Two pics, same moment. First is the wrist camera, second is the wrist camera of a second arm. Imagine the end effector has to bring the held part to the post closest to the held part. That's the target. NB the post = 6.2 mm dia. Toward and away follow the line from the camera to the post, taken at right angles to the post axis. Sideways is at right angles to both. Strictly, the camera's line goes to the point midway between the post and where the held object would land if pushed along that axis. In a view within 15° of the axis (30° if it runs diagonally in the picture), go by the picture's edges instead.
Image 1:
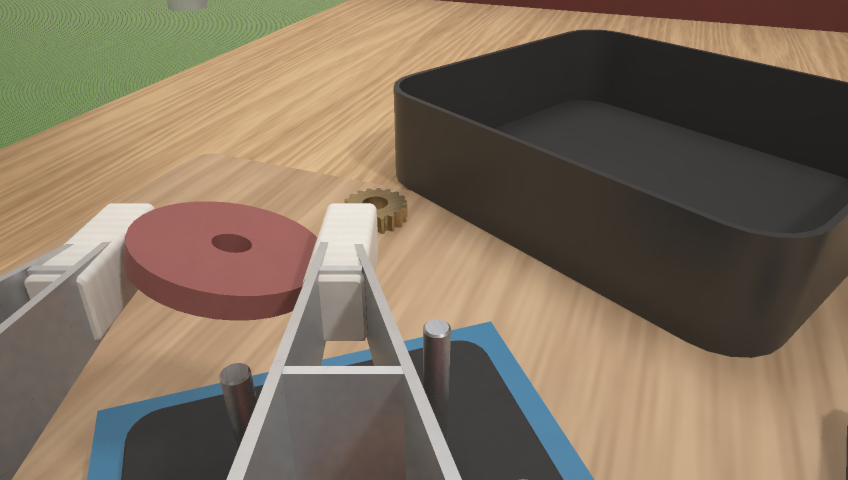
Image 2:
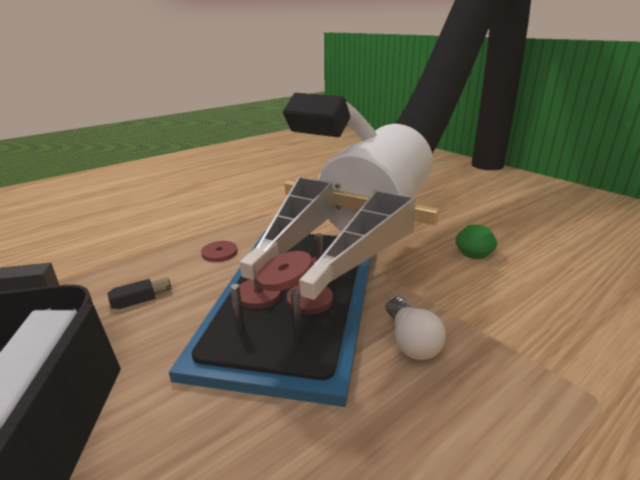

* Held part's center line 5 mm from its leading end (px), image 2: (283, 267)
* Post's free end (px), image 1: (234, 372)
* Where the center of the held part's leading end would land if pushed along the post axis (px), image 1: (244, 341)
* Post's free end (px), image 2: (294, 291)
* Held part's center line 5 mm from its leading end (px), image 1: (231, 243)
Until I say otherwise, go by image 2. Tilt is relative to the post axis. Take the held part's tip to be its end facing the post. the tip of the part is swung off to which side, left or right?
right
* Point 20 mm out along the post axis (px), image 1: (216, 293)
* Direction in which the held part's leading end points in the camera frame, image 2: [0.30, 0.84, 0.44]
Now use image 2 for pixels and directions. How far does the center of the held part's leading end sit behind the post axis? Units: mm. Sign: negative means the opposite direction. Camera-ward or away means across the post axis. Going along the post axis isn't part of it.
-7.5
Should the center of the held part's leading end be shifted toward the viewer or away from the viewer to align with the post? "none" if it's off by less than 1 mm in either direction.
Away
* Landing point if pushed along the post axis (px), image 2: (288, 298)
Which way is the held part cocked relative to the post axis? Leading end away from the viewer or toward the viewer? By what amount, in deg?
2° toward
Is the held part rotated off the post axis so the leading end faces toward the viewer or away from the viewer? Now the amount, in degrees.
2° toward
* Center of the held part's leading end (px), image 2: (286, 273)
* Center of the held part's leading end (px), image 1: (228, 266)
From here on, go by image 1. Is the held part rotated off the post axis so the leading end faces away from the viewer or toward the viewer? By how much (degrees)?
2° toward
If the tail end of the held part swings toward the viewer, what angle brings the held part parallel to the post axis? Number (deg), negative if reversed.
2
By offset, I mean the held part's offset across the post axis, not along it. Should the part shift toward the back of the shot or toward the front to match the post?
Toward the front
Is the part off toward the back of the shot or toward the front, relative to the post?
Toward the back
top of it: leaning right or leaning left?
right
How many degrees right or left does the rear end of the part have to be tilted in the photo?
17° left.
